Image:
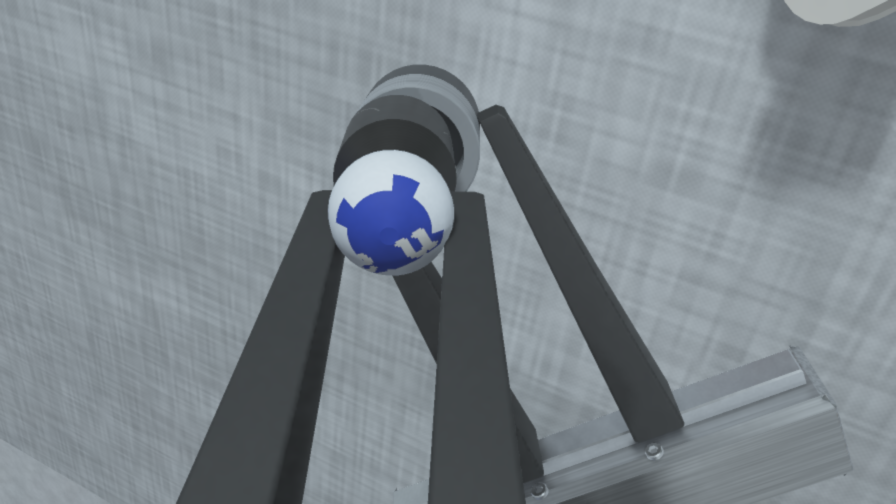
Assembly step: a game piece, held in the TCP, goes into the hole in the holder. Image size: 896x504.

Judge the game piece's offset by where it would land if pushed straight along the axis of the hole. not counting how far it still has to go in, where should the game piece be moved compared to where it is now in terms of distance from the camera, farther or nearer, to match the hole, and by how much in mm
farther, 2.5 mm
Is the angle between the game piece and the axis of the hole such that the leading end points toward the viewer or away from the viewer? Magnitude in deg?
away, 1°
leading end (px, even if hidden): (398, 148)
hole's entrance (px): (412, 153)
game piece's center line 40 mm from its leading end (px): (390, 224)
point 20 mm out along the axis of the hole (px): (402, 185)
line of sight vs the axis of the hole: 17°
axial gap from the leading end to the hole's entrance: 8.0 mm
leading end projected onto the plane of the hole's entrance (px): (402, 137)
